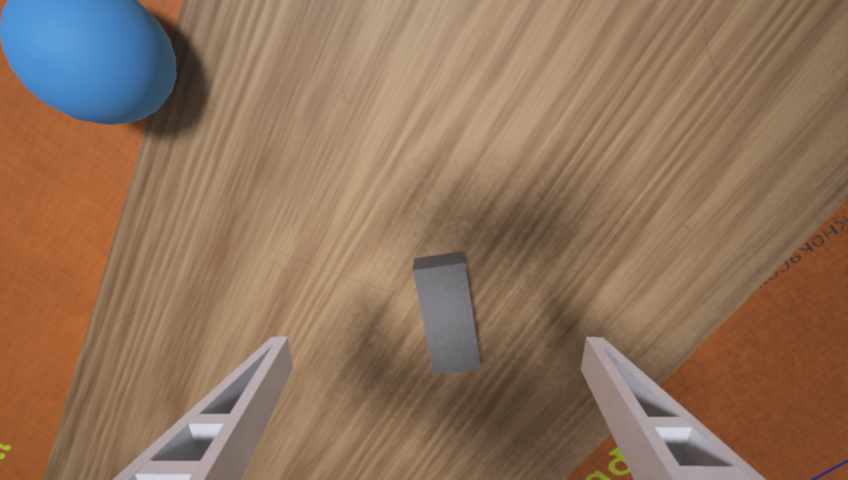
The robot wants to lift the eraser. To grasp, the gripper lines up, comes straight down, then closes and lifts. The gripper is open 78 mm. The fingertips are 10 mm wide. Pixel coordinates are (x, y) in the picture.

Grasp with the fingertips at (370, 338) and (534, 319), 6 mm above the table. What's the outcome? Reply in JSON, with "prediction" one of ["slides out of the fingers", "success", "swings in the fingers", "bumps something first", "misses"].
{"prediction": "success"}
